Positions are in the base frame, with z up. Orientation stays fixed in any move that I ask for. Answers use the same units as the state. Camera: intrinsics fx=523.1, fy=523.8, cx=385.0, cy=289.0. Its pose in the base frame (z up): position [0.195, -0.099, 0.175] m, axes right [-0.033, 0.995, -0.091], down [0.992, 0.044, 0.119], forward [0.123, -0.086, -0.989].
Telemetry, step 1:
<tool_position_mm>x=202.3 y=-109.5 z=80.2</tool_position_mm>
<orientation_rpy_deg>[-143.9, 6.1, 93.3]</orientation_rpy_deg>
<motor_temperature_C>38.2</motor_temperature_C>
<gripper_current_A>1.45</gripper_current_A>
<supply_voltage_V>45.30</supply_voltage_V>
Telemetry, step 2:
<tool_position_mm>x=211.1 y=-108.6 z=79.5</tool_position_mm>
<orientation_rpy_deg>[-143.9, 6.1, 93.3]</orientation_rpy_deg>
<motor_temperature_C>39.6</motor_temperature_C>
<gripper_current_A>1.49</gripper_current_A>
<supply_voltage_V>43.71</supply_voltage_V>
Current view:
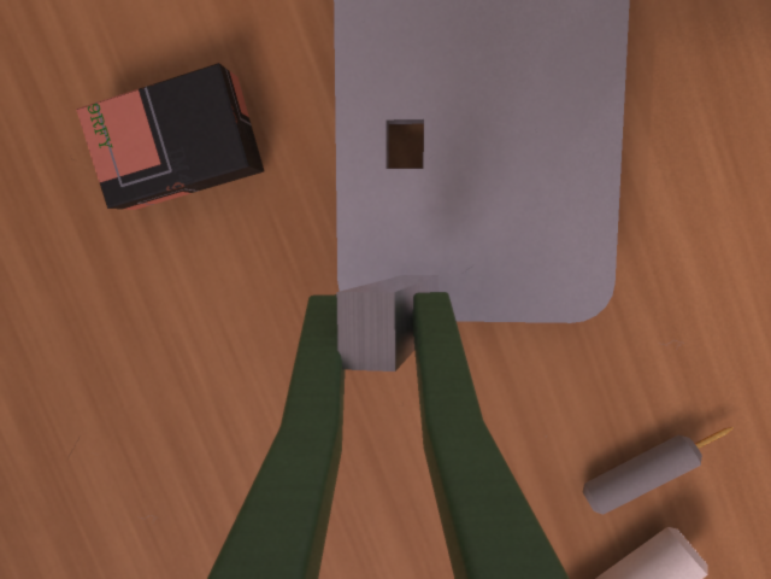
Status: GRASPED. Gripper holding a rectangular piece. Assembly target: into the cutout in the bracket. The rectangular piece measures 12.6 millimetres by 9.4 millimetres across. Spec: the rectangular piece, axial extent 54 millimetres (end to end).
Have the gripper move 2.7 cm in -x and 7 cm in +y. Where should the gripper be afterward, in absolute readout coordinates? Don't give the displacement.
x=184.1 y=-38.6 z=79.5
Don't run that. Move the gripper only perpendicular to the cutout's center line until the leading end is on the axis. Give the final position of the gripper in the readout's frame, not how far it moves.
x=168.3 y=-115.7 z=79.5
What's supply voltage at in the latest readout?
43.71 V
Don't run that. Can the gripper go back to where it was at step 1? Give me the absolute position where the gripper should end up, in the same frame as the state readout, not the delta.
x=202.3 y=-109.5 z=80.2
